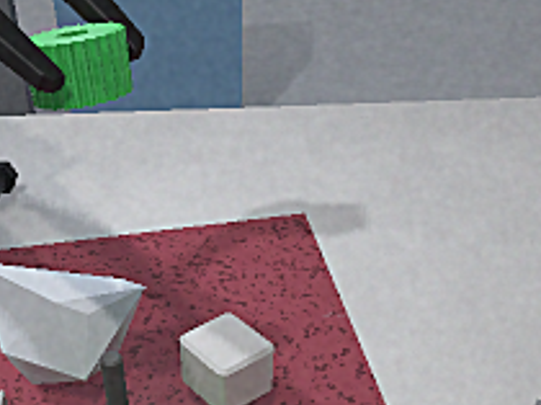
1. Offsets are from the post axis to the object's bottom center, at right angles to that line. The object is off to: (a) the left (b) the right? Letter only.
b
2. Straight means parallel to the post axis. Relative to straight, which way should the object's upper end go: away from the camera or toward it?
Its upper end should go toward the camera.
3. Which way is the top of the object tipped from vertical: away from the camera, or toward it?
away
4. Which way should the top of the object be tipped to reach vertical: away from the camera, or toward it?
toward
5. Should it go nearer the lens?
No
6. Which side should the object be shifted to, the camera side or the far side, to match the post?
The far side, 3.4 mm.
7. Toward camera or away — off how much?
3.4 mm toward the camera.
